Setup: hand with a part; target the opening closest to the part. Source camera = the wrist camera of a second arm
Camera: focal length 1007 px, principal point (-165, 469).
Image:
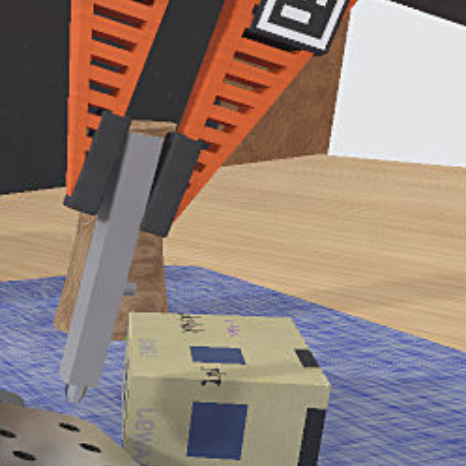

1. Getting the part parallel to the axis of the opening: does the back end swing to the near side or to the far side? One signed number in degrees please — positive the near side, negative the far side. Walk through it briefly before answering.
If it were straight, the part would be seen about 77° from end-on
It's seen about 74° from end-on
Its back end leans 77 - 74 = 3° to the near side, so its tip points to the far side
Answer: -3
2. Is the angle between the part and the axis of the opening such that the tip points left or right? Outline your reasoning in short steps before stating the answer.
Tip at (72, 401)
50 mm back along its center line: (126, 191)
If it were straight, that would be at (140, 193)
The difference has a component of 14.2 px left
At about 4.56 px/mm, that's 14.2 / 4.56 = 3.1 mm
Its back end leans asin(3.1 / 50) = 4° that way, so its tip points right
Answer: Right
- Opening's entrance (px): (69, 427)
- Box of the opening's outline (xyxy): [58, 423, 80, 431]
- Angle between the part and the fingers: 8°
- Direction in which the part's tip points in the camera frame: [-0.15, 0.91, 0.38]
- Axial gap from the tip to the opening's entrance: 6.5 mm
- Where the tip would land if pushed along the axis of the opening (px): (64, 426)
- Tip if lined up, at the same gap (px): (77, 402)
